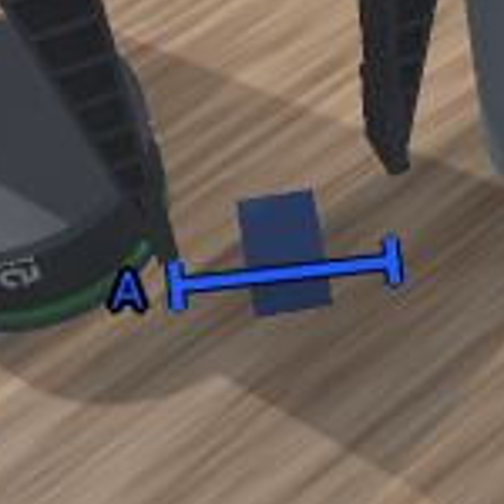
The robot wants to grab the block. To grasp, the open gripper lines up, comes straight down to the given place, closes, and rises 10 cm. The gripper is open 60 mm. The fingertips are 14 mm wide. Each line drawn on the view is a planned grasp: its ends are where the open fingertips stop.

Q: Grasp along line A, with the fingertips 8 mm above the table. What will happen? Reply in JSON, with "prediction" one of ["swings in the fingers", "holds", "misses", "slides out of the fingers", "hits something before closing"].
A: {"prediction": "holds"}
